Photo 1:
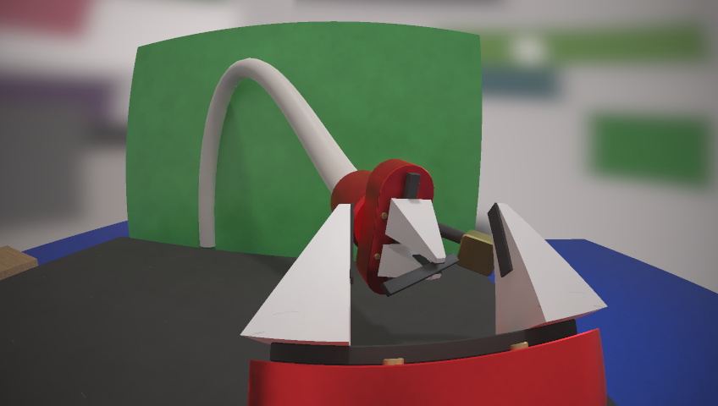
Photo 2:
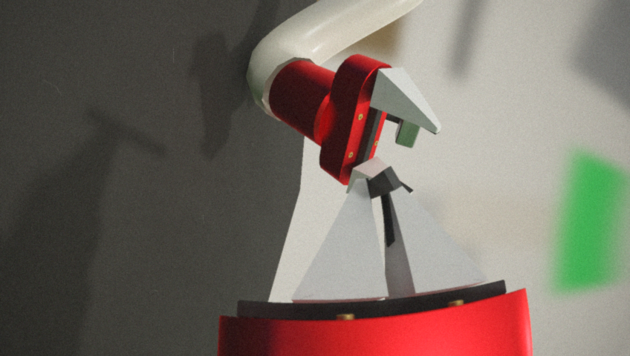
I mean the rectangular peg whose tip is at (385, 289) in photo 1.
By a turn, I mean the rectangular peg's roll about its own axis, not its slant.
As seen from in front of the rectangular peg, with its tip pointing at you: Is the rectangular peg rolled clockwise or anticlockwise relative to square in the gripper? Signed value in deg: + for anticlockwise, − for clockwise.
-29
